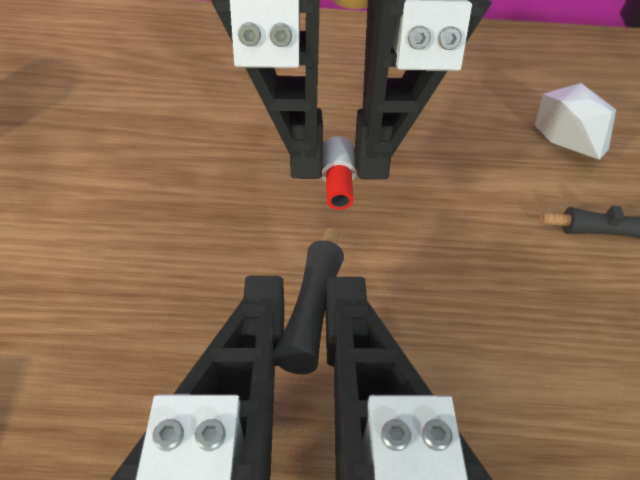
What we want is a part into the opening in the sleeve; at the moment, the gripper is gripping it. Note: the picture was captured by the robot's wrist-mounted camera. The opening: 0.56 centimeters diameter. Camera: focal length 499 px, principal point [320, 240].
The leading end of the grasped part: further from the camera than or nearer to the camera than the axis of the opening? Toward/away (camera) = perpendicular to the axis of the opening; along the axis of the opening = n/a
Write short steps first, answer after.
Tip at [331, 233], opening at [340, 201]
Gap along the axis ≈ 7.9 mm
Pushed straight in, it lands at [331, 214]
Its miss has a component of 13.0 px further from the camera
Scale that way ≈ 1.93 px/mm
Offset = 13.0 / 1.93 = 6.7 mm
Answer: Further

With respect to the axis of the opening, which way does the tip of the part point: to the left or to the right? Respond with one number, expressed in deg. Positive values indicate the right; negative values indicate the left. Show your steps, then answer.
Tip at [331, 233]
50 mm back along its center line: [296, 355]
If it were straight, that would be at [337, 383]
The difference has a component of 37.9 px to the left
At about 3.86 px/mm, that's 37.9 / 3.86 = 9.8 mm
Its rear end leans asin(9.8 / 50) = 11° that way, so its tip points to the right
Answer: 11

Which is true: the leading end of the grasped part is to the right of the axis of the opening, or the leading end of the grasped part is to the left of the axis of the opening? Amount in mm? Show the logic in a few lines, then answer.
Tip at [331, 233], opening at [340, 201]
Gap along the axis ≈ 7.9 mm
Pushed straight in, it lands at [331, 214]
Its miss has a component of 9.4 px to the left
Scale that way ≈ 3.04 px/mm
Offset = 9.4 / 3.04 = 3.1 mm
Answer: Left, 3.1 mm

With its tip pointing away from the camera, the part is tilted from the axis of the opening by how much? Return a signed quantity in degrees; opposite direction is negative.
15

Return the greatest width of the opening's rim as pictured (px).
17 px

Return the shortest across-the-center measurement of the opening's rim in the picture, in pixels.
11 px

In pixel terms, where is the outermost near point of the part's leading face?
[332, 227]

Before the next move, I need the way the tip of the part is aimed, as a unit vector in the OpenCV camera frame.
[0.20, -0.62, 0.76]

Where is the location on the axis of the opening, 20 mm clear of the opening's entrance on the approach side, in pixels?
[342, 252]

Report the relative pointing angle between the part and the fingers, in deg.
15 deg
